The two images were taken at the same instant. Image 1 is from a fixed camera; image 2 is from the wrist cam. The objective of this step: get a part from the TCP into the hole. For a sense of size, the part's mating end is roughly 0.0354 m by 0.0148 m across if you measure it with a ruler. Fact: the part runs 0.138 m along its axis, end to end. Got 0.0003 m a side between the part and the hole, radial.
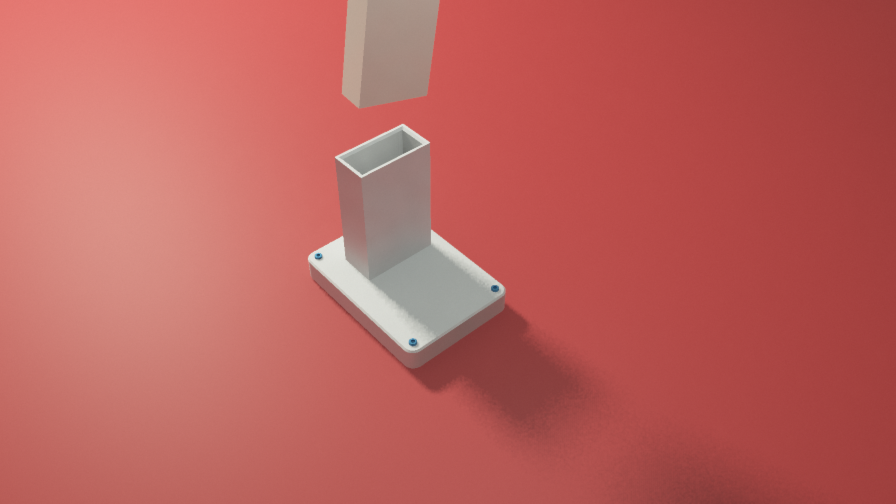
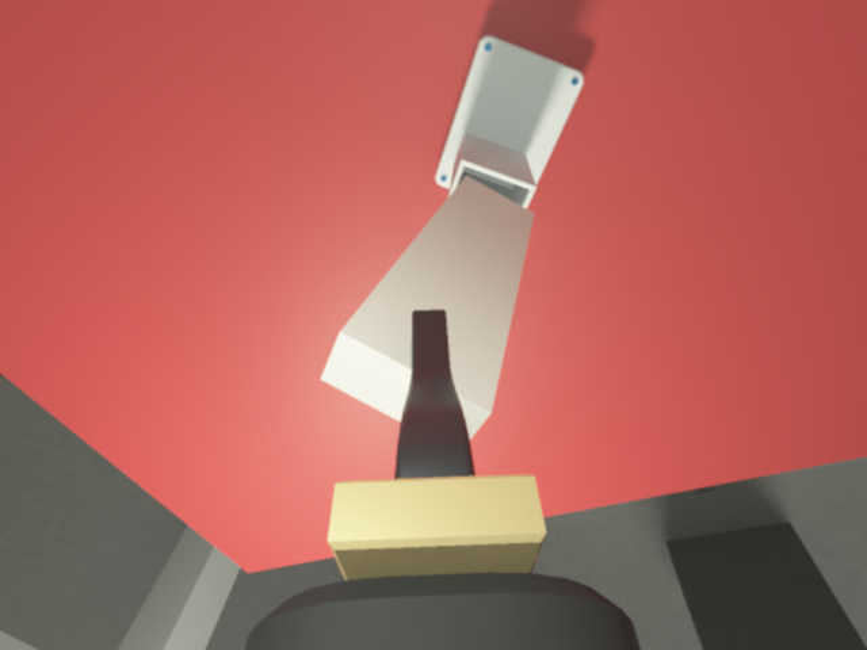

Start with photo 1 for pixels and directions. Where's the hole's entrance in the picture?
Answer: (382, 149)
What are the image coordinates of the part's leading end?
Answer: (384, 94)
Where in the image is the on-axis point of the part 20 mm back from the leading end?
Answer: (389, 52)
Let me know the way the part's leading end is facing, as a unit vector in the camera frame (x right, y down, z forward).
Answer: [-0.13, 0.79, 0.59]
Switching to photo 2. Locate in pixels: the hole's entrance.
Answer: (491, 192)
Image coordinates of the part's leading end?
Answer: (492, 208)
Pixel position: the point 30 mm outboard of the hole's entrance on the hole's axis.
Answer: (493, 212)
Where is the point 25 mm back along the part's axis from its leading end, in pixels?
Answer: (484, 226)
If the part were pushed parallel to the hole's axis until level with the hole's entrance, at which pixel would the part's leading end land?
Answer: (490, 187)
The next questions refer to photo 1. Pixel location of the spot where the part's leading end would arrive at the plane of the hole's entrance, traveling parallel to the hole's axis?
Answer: (387, 150)
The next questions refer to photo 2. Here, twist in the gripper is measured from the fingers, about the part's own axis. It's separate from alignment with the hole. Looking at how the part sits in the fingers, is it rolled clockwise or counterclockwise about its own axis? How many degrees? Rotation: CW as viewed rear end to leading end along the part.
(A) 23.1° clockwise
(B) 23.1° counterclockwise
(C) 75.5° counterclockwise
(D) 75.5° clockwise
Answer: A
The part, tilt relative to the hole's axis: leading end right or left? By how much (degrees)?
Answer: 9.2° right
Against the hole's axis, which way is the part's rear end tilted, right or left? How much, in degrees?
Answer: 9.2° left
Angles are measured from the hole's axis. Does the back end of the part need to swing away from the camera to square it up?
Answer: Yes
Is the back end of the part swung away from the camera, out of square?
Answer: No
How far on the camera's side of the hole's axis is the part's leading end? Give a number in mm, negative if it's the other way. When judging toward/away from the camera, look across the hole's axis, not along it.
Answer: 2.4
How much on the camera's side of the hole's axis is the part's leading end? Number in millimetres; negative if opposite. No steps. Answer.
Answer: 2.4
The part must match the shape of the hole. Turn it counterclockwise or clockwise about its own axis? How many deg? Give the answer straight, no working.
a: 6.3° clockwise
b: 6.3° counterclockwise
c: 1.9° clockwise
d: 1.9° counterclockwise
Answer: b
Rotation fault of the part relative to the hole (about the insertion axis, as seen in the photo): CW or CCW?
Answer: CW
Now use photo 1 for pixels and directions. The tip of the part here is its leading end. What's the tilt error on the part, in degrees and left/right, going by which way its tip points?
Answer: 7.9° left
